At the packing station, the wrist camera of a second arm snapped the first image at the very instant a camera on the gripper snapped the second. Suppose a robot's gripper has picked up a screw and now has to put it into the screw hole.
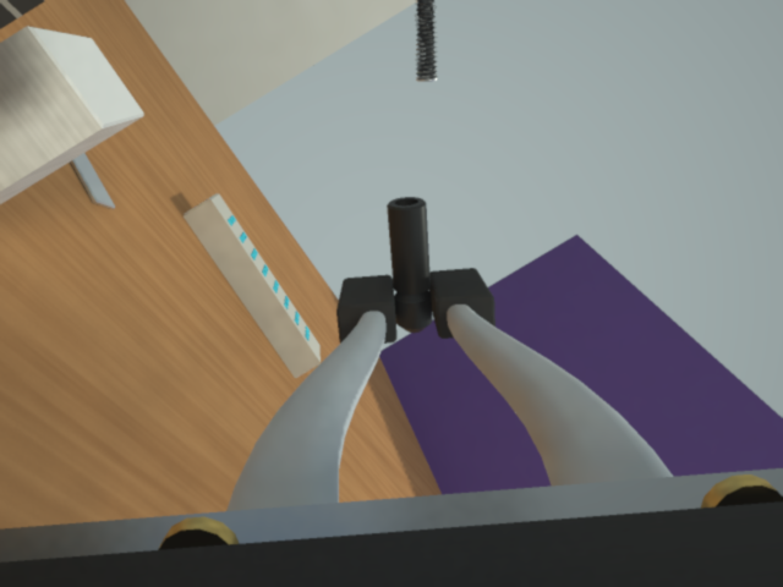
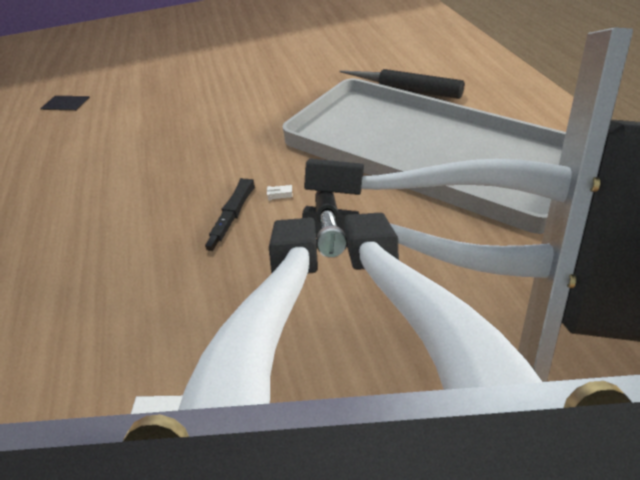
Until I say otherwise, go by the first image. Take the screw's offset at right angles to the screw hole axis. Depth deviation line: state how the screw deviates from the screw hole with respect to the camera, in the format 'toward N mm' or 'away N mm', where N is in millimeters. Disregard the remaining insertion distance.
away 2 mm
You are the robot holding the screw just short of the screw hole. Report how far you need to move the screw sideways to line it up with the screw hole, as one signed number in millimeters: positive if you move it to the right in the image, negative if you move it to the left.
-5 mm
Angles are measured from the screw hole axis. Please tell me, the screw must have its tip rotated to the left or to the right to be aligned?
To the right.
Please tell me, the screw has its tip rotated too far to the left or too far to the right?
Too far to the left.
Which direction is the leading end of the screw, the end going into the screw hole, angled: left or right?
left
